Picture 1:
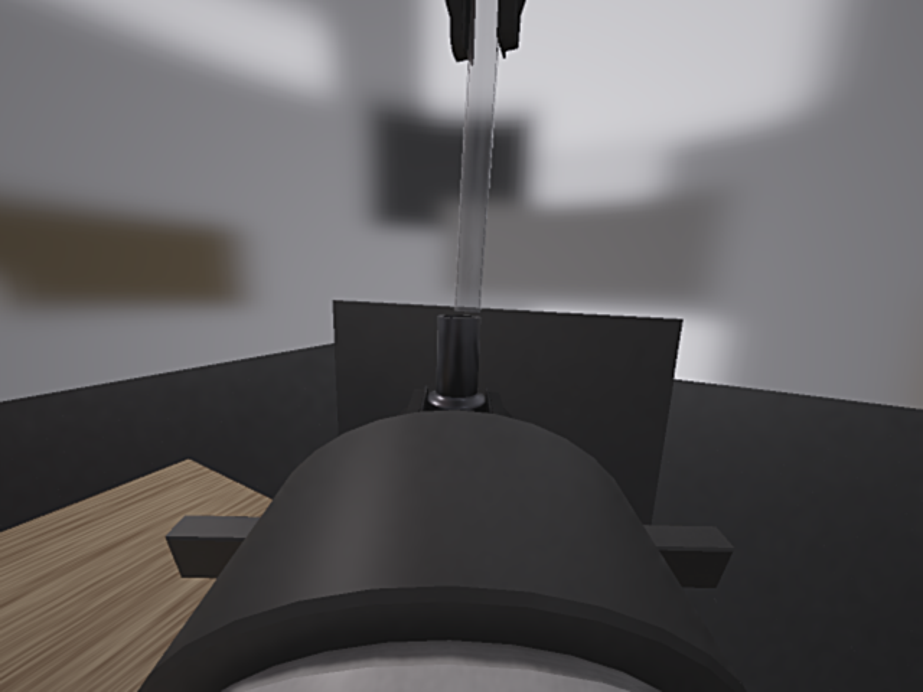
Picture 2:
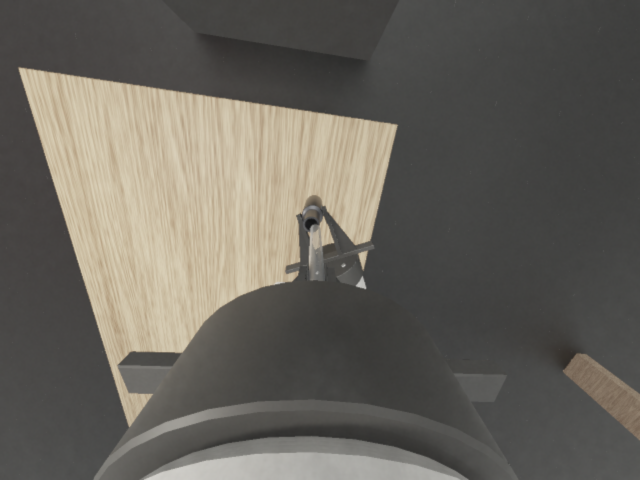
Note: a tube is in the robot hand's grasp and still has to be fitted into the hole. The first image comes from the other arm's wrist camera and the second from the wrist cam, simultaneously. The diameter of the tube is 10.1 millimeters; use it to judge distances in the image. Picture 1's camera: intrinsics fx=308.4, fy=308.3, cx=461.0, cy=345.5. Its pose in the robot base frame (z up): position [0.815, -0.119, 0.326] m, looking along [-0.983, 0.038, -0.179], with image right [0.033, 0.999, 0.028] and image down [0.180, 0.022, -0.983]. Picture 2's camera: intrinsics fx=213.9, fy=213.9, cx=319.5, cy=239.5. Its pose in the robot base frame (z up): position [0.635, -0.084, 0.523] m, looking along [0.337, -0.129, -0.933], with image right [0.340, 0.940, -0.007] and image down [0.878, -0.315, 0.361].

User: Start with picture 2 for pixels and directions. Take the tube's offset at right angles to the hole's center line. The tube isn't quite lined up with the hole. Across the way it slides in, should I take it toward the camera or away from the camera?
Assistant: toward
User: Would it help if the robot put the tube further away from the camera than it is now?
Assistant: No
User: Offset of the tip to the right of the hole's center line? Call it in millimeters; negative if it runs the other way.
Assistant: 4.8
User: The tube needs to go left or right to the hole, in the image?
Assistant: Left
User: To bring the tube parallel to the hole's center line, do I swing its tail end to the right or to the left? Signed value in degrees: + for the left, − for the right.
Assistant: 2
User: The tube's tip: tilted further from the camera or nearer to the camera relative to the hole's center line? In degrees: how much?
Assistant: 0°
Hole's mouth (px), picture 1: (459, 316)
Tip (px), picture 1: (467, 311)
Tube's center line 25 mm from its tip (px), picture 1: (471, 242)
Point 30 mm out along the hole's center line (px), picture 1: (461, 237)
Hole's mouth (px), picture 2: (311, 224)
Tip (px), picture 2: (315, 229)
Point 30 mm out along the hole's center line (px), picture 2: (309, 234)
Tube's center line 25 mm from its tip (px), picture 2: (315, 237)
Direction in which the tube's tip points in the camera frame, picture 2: [-0.03, -0.36, 0.93]
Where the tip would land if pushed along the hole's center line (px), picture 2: (315, 228)
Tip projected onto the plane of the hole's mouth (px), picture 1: (466, 317)
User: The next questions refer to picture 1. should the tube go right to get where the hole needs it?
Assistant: no
